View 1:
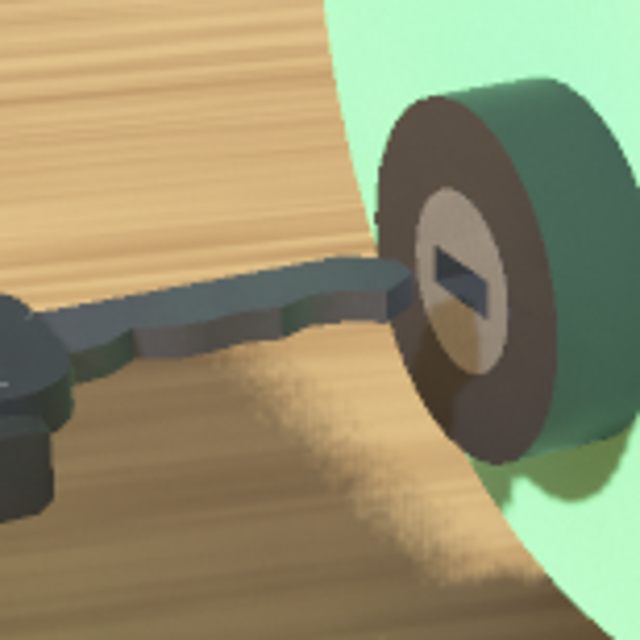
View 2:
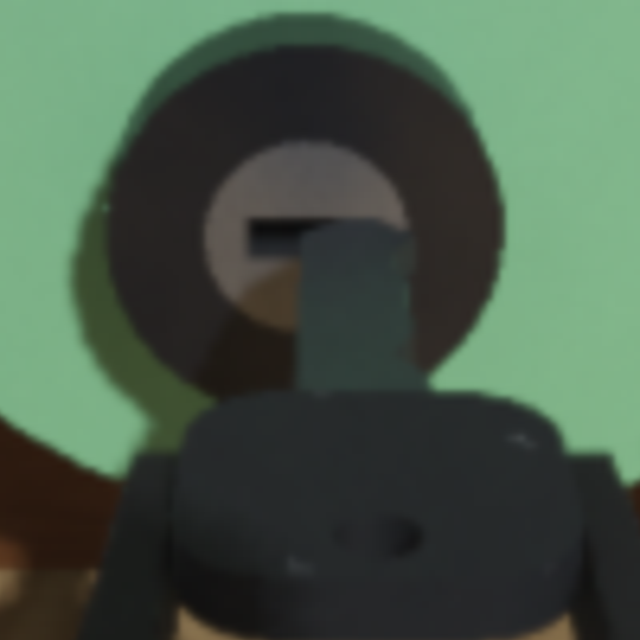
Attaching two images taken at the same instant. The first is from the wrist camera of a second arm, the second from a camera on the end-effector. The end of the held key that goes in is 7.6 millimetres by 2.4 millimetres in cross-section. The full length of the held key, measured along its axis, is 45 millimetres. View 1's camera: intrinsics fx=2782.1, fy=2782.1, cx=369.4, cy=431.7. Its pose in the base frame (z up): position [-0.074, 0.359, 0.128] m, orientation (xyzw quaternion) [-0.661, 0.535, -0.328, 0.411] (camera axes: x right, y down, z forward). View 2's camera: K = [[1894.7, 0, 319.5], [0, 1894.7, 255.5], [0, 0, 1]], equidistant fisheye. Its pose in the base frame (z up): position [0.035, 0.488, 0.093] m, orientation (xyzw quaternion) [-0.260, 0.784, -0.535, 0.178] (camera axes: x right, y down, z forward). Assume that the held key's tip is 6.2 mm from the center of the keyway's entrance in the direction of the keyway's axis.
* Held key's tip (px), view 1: (406, 282)
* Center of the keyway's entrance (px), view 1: (461, 281)
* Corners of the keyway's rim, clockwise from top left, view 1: (434, 243), (489, 282), (489, 321), (434, 281)
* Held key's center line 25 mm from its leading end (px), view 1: (67, 347)
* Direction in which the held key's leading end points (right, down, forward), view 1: [0.91, -0.19, 0.37]
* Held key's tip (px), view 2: (360, 235)
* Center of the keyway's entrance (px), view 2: (306, 238)
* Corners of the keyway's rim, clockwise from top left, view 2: (244, 218), (367, 216), (366, 258), (245, 260)
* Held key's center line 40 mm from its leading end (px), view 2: (377, 556)
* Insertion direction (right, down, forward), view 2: [-0.05, -0.36, 0.93]
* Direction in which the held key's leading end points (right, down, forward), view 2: [0.00, -0.37, 0.93]
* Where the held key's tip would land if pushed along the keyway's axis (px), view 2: (353, 203)
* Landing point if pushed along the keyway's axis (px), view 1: (483, 265)
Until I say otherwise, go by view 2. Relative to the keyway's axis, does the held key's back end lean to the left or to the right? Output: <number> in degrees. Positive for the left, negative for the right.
3
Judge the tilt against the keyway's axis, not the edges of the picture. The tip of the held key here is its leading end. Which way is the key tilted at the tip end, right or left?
Right
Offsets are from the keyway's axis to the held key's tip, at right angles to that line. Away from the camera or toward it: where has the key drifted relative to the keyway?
Toward it
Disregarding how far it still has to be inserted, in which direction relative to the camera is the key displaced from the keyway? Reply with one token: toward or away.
toward
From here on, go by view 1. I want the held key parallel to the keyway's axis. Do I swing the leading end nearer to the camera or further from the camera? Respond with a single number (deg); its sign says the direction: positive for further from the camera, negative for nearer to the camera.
3
